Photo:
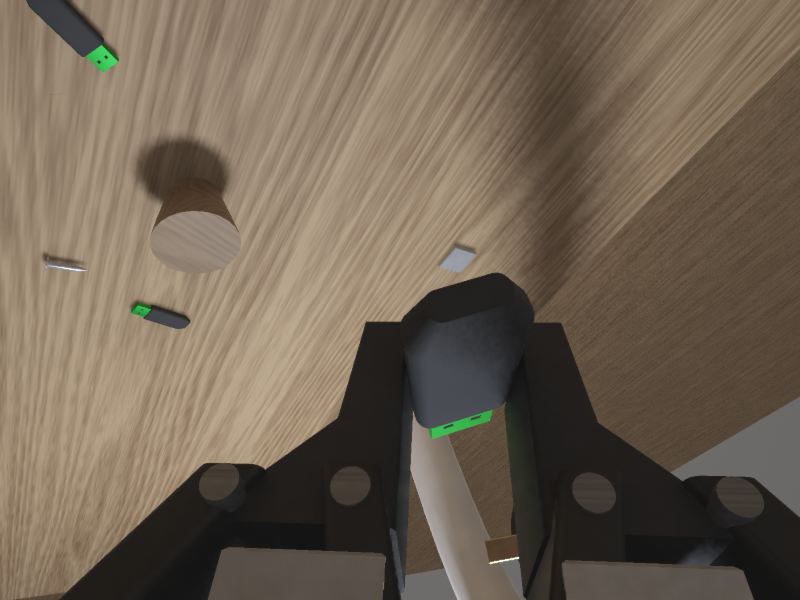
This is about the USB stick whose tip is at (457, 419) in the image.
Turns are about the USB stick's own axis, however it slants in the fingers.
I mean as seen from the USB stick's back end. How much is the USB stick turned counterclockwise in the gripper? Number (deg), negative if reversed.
19

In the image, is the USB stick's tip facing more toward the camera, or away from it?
away
